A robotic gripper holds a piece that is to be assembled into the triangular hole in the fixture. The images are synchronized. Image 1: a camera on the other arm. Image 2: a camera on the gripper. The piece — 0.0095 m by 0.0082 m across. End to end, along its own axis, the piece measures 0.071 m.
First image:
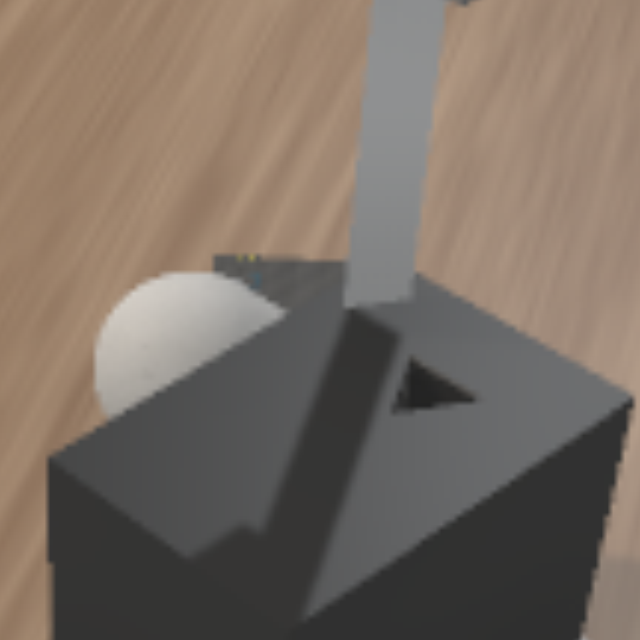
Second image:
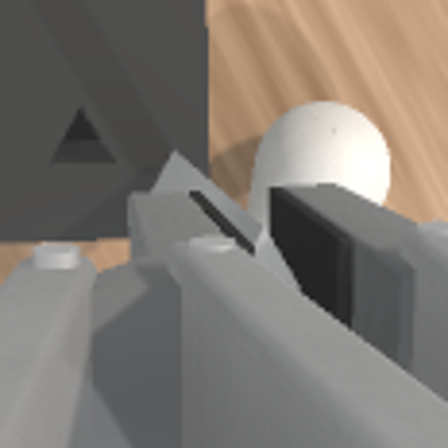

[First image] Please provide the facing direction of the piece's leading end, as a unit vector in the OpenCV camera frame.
[0.08, 0.73, 0.68]
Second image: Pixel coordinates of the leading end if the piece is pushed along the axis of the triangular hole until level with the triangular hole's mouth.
(171, 176)
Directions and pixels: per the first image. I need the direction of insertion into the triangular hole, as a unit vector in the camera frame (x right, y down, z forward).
[0.08, 0.72, 0.69]
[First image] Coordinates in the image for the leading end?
(370, 291)
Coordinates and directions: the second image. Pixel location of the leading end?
(174, 179)
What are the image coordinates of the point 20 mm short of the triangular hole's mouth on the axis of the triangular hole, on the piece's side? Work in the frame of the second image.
(89, 159)
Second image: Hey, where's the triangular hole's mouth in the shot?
(81, 143)
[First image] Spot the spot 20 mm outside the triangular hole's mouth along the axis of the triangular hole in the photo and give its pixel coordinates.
(446, 266)
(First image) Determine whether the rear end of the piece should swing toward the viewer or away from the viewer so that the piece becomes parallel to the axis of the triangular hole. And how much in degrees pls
Toward, 0.3°
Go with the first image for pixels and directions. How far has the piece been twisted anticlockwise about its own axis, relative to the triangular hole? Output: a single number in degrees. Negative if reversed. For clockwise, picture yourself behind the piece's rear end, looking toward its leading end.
0.4
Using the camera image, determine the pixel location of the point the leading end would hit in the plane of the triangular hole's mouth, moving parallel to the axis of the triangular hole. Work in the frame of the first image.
(368, 311)
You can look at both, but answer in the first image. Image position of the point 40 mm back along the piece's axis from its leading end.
(397, 33)
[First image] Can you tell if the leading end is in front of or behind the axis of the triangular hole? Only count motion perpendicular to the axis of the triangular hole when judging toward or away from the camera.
Behind
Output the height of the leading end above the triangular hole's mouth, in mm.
3 mm
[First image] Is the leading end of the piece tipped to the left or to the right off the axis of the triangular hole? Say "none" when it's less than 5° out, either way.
none
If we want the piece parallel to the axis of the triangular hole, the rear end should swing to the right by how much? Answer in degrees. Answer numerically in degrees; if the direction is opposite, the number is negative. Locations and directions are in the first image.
0.4
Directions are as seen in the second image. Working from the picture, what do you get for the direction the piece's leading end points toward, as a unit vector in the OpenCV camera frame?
[-0.01, -0.03, 1.00]
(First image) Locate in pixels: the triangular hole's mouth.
(428, 389)
